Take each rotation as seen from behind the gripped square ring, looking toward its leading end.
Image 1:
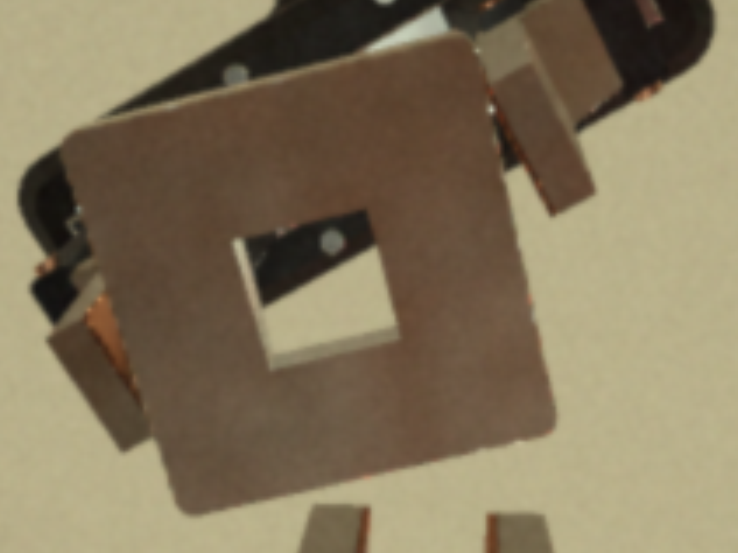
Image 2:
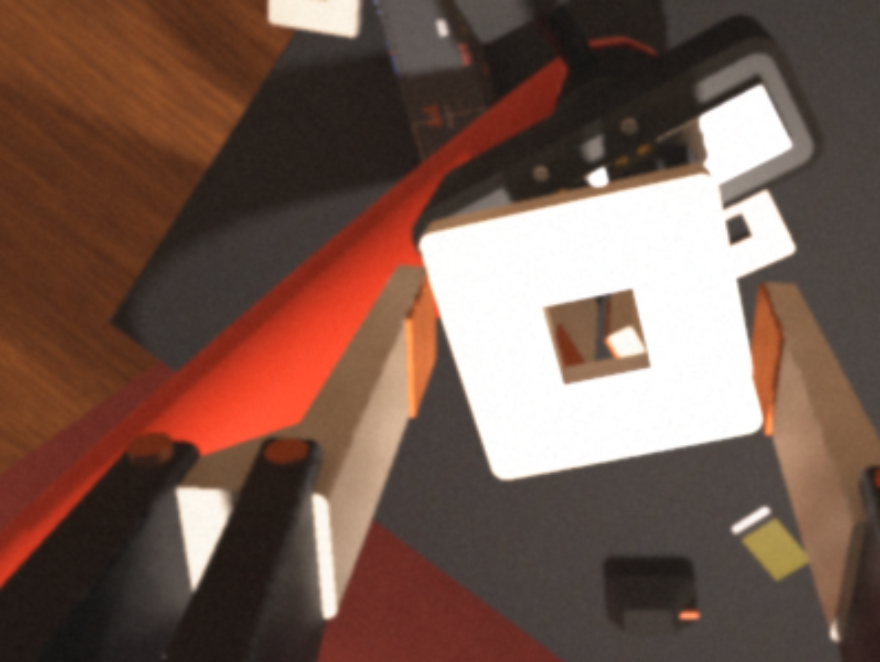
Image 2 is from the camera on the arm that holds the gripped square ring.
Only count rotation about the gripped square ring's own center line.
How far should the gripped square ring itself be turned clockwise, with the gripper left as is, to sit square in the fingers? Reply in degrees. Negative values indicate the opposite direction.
16

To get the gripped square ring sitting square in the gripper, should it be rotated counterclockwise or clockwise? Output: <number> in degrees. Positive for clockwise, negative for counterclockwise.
16
